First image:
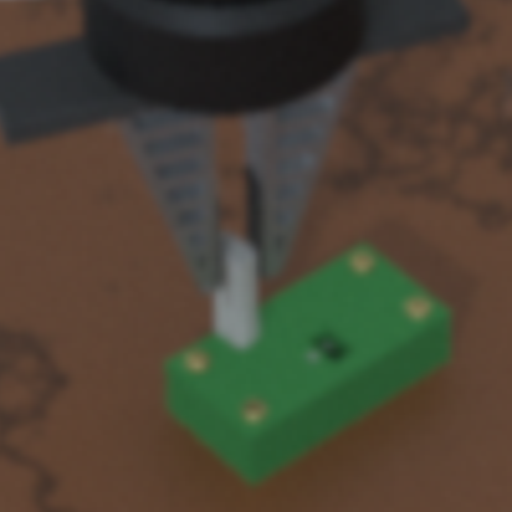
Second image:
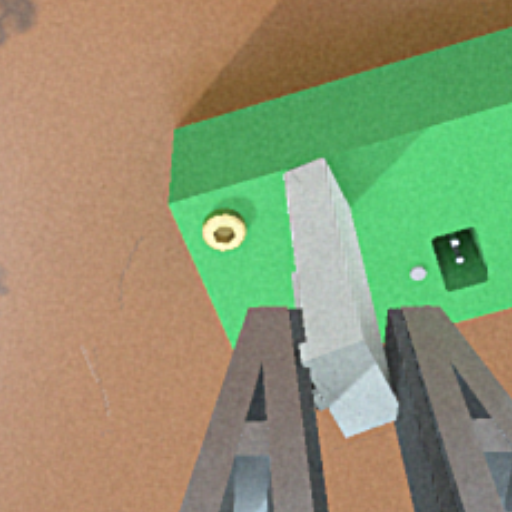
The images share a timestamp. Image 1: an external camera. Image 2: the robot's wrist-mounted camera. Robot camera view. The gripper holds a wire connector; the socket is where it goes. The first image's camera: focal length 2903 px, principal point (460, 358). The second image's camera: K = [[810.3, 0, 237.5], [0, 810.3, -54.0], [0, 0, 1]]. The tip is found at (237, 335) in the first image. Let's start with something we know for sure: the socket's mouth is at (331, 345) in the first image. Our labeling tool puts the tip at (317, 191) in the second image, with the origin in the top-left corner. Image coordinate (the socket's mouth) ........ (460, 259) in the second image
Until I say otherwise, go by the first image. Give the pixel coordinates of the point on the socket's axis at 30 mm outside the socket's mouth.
(330, 252)
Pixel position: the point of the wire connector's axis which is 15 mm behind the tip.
(235, 289)
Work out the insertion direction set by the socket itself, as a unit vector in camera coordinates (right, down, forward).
[-0.02, 0.69, 0.72]
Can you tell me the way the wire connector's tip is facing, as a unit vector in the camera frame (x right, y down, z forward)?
[-0.02, 0.69, 0.72]
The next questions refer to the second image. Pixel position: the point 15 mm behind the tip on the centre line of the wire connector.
(333, 281)
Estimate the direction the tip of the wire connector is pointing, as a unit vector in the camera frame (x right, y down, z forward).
[-0.03, -0.36, 0.93]
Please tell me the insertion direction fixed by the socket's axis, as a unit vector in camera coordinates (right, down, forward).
[-0.03, -0.36, 0.93]
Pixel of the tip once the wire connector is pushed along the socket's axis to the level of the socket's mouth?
(316, 190)
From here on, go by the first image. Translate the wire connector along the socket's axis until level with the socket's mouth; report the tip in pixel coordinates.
(237, 335)
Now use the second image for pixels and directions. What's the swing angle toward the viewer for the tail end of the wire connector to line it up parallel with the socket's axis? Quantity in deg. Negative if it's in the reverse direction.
0.0
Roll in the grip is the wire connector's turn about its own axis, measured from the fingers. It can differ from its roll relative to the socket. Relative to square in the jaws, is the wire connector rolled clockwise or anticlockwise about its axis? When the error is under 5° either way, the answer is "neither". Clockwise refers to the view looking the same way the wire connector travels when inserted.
anticlockwise
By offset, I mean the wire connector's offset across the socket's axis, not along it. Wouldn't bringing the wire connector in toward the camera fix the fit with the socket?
No
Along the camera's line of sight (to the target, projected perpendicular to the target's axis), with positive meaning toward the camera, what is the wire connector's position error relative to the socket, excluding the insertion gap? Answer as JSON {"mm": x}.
{"mm": 17}
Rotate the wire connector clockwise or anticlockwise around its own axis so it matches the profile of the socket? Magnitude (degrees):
clockwise, 6.5°
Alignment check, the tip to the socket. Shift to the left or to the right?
right
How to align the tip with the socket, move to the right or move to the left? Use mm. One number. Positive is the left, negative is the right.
-15
